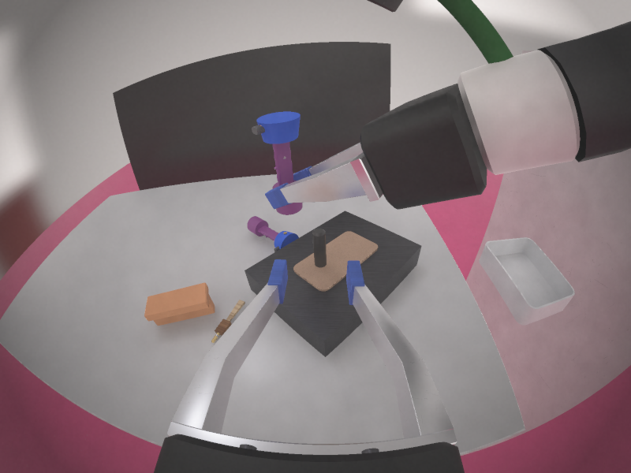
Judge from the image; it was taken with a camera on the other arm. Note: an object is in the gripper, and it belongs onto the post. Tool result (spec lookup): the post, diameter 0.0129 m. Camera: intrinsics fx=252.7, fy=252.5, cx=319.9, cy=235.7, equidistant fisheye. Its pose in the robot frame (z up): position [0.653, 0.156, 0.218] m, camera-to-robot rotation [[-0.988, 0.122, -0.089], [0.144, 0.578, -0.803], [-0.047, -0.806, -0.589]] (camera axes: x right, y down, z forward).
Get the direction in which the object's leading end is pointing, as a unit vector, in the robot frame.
[0.00, -0.11, -0.99]
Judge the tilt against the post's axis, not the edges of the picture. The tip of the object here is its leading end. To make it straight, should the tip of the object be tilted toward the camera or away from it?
The tip should be tilted 6° toward the camera.
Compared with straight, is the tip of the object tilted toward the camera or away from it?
The tip is tilted 6° away from the camera.
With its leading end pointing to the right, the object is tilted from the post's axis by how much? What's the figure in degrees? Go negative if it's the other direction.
0
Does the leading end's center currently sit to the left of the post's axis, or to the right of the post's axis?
left
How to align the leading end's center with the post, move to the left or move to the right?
right
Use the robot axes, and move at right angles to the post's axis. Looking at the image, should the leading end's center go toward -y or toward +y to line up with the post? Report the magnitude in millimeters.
+y, 4.2 mm
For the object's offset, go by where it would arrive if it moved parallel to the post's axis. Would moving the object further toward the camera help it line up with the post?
Yes
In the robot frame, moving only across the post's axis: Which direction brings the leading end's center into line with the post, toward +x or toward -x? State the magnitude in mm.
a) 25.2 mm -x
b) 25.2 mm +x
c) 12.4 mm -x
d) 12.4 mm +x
a
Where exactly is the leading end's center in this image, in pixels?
x=289, y=207
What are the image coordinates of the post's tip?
x=318, y=230
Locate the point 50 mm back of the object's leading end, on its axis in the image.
x=282, y=157
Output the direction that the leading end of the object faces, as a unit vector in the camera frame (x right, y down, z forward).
[0.03, 0.74, 0.67]
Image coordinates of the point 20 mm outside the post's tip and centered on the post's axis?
x=317, y=212
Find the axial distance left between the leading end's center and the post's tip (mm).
27.3 mm
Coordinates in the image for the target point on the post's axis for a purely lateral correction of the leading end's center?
x=317, y=206
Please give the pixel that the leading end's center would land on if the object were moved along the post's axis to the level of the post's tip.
x=292, y=231
